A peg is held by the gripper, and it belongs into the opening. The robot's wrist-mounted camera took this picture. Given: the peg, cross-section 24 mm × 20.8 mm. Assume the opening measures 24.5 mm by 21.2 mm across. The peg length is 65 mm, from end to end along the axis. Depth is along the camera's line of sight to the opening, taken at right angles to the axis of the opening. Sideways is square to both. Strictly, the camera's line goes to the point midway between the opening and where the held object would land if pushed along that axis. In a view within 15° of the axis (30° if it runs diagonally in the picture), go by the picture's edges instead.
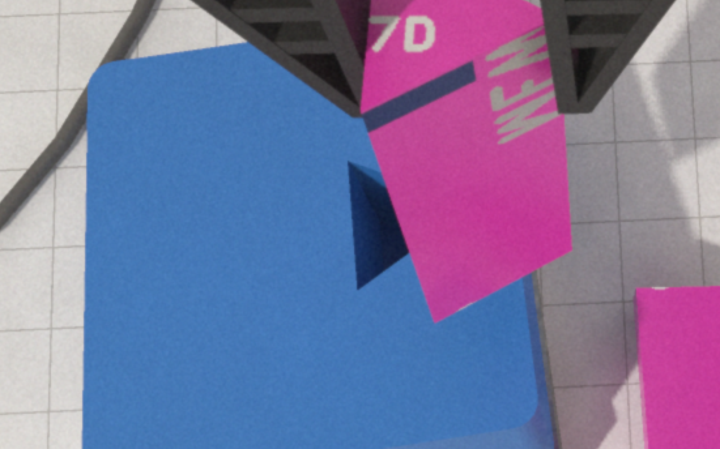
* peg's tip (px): (483, 250)
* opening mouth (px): (392, 218)
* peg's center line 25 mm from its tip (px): (467, 179)
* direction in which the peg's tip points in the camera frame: [0.00, 0.45, 0.89]
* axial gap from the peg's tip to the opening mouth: 16.9 mm
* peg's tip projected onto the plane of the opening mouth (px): (495, 285)

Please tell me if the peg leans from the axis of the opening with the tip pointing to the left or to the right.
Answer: left

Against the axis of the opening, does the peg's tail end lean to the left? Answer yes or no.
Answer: no

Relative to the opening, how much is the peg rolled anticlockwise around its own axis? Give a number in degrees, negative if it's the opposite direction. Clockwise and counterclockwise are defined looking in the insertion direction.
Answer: -8

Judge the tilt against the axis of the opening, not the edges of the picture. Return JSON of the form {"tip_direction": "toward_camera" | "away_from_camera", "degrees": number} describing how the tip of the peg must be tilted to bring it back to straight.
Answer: {"tip_direction": "away_from_camera", "degrees": 2}

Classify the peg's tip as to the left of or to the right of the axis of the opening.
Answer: right

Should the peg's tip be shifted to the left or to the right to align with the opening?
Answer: left

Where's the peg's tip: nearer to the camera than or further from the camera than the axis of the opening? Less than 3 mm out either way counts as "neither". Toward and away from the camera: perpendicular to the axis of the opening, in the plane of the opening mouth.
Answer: nearer

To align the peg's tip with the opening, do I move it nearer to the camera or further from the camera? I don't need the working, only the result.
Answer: further
